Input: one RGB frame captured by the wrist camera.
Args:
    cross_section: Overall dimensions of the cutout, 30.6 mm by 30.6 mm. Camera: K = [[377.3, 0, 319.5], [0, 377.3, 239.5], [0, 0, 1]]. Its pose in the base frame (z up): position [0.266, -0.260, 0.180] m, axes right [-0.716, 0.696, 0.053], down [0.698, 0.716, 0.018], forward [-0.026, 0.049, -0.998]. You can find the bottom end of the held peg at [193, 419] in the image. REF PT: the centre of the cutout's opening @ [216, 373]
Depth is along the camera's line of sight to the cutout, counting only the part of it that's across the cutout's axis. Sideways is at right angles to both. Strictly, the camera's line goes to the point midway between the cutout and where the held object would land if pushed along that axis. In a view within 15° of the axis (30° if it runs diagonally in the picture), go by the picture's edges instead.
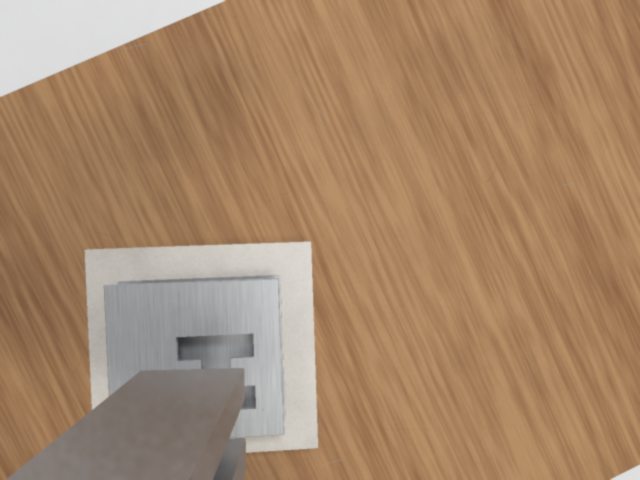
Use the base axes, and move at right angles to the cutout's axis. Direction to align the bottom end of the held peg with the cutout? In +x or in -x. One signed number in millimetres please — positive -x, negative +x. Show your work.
Move right ≈ -1.4 mm, along [-0.27, 0.96, 0.00]
Move away from the camera ≈ 1.7 mm, along [0.96, 0.27, 0.00]
x: -1.4 × -0.27 + 1.7 × 0.96 = 2.0 mm
=> -2.0
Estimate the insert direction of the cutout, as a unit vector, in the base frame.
[0.00, 0.00, -1.00]
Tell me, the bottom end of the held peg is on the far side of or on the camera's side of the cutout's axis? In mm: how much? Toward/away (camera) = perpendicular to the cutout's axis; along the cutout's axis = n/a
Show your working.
Leading end at [193, 419], cutout at [216, 373]
Gap along the axis ≈ 39.7 mm
Pushed straight in, it lands at [221, 371]
Its miss has a component of 4.3 px towards the camera
Scale that way ≈ 2.5 px/mm
Offset = 4.3 / 2.5 = 1.7 mm
=> 1.7 mm to the camera's side
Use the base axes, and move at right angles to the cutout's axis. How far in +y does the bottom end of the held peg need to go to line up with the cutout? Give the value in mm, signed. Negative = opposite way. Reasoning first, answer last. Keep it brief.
Move right ≈ -1.4 mm, along [-0.27, 0.96, 0.00]
Move away from the camera ≈ 1.7 mm, along [0.96, 0.27, 0.00]
y: -1.4 × 0.96 + 1.7 × 0.27 = -0.9 mm
=> -0.9
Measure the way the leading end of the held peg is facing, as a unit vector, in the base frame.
[-0.02, 0.02, -1.00]
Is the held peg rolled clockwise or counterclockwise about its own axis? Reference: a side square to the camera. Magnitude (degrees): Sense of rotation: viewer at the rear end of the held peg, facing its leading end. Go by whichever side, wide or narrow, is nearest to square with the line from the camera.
33° counterclockwise
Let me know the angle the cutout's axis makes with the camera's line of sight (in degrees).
23
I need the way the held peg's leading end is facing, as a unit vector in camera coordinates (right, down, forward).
[-0.02, -0.02, 1.00]
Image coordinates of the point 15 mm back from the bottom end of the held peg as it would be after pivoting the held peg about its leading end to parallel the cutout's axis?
[177, 448]
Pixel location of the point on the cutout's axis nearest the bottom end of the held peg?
[186, 422]
